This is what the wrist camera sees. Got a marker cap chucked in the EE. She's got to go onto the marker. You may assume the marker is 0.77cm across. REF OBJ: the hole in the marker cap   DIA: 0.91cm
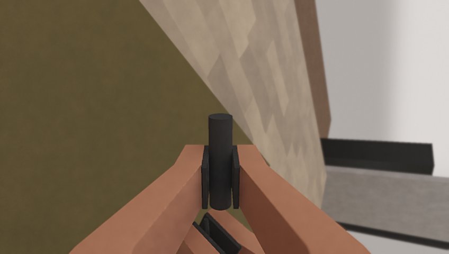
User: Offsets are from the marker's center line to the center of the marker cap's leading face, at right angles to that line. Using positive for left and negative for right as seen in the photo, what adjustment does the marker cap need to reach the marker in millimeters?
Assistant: +7.4 mm
